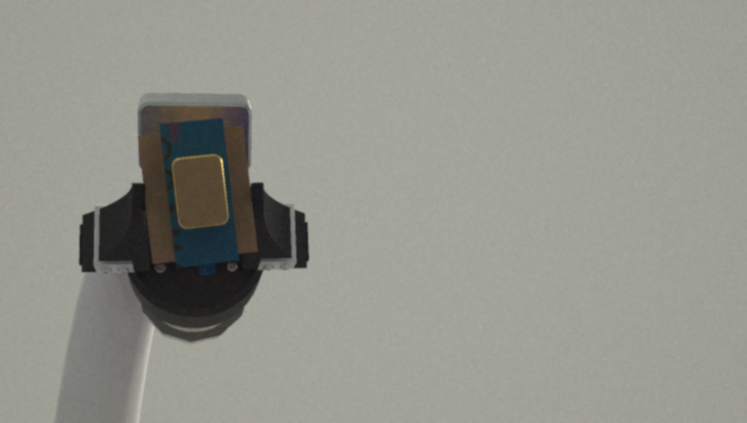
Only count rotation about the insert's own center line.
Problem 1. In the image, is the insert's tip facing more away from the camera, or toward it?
Toward
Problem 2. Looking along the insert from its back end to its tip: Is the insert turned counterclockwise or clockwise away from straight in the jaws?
Clockwise
